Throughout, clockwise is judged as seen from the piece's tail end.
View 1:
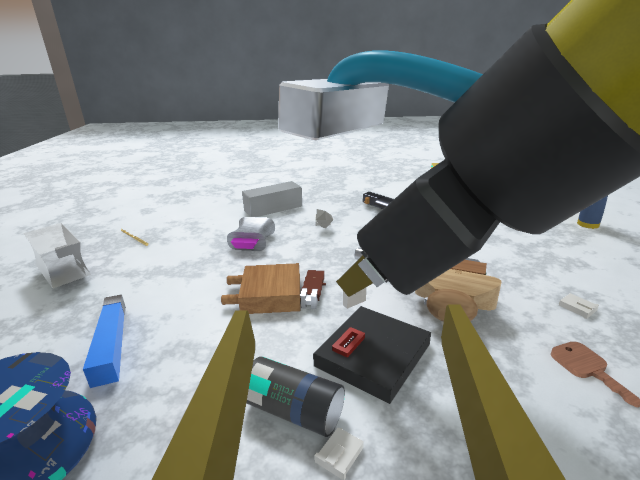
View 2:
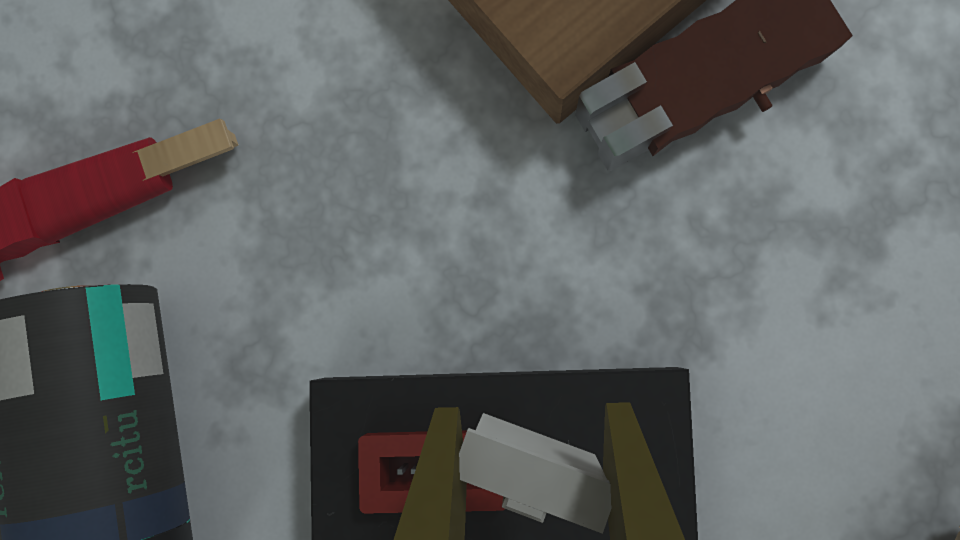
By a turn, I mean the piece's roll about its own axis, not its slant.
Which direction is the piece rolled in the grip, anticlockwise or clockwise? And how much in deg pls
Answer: 22° clockwise
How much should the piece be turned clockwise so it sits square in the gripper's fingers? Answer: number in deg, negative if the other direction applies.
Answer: -22
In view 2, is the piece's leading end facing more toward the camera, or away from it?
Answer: Away
